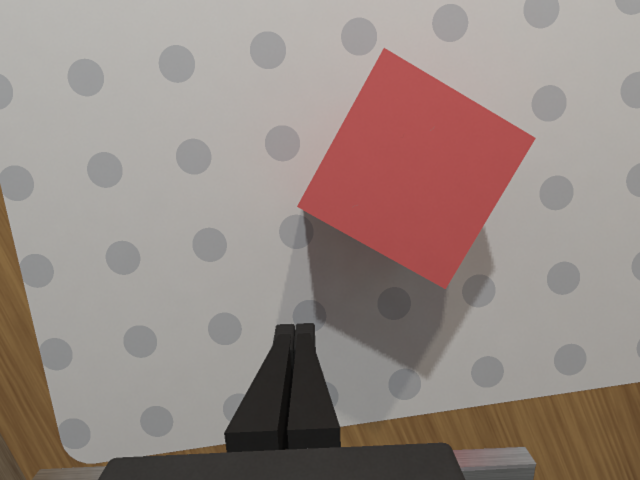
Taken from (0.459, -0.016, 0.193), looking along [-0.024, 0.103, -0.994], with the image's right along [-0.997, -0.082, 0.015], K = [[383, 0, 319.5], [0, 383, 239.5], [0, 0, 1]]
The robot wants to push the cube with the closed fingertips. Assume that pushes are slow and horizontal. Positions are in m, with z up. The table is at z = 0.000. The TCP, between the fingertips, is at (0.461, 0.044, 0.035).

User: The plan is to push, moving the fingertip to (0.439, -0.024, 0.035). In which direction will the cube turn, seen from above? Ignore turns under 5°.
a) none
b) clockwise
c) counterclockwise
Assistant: b

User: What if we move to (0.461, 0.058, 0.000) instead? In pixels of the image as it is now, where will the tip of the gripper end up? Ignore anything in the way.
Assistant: (297, 342)

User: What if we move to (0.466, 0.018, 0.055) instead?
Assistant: (286, 292)

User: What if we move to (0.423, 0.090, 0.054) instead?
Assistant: (383, 478)
